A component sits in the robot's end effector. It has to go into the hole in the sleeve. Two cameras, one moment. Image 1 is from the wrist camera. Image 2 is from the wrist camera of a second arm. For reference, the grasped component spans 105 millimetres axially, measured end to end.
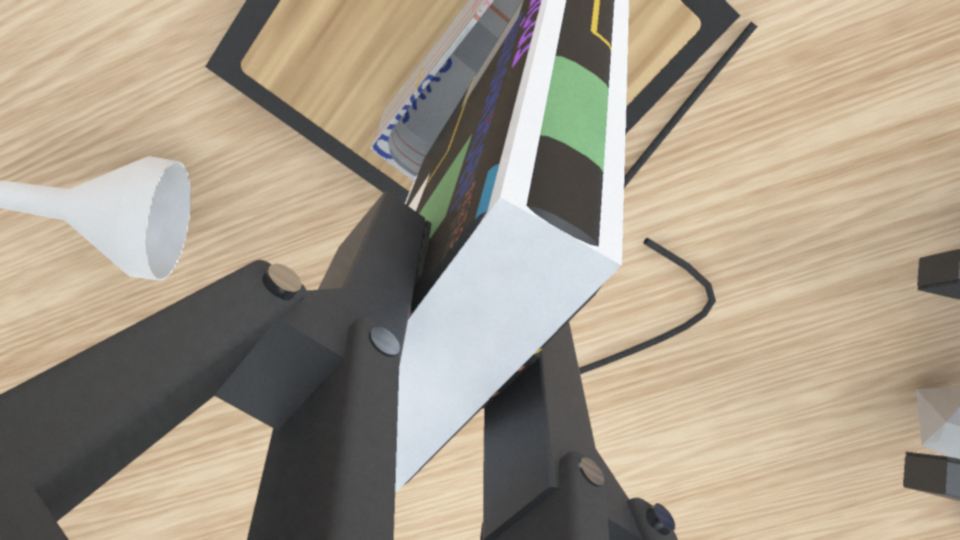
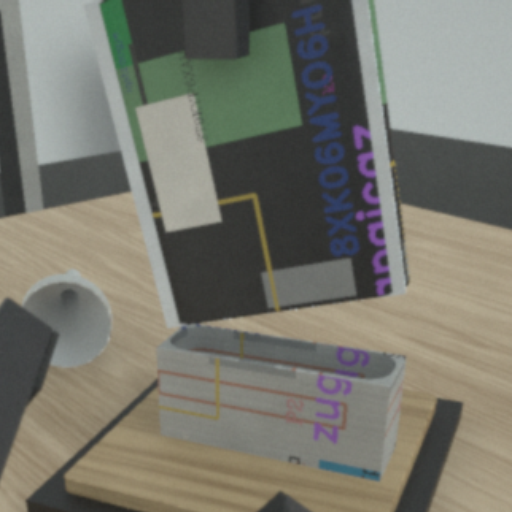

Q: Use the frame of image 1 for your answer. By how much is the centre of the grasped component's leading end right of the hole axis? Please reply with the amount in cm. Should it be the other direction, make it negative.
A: 0.64
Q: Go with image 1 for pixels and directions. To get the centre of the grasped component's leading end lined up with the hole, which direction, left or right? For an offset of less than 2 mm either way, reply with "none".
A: left
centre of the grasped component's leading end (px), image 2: (286, 302)
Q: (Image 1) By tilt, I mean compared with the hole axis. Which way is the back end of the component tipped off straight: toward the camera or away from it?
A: The back end is tipped away from the camera.
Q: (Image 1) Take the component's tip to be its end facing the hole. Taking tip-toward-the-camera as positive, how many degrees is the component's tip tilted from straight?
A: 10 degrees
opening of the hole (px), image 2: (278, 350)
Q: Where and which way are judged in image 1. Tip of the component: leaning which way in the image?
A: Right
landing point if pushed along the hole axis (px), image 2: (284, 358)
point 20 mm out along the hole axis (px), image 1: (487, 90)
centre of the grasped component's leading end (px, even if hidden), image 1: (510, 92)
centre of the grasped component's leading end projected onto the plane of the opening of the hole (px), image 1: (509, 70)
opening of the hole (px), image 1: (487, 70)
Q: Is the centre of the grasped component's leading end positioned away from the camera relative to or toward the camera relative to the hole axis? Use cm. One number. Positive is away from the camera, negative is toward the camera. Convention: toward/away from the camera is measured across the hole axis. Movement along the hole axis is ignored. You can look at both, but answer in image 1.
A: 0.05
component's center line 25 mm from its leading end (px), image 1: (498, 139)
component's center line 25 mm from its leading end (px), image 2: (272, 231)
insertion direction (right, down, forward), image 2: [0.04, 0.87, 0.50]
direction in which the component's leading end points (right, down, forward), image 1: [0.16, -0.65, 0.74]
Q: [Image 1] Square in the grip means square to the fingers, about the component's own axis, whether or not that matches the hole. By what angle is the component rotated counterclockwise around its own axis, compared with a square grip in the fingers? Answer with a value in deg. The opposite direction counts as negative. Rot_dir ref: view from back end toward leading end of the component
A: 9
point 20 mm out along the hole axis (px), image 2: (280, 299)
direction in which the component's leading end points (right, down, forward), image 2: [0.24, 0.89, 0.39]
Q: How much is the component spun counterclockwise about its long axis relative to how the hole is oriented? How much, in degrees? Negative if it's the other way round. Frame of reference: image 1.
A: 9
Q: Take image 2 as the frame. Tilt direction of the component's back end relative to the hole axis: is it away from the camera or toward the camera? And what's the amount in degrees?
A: 5° away
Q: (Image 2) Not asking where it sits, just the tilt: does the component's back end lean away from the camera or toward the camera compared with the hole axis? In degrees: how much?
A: 5° away
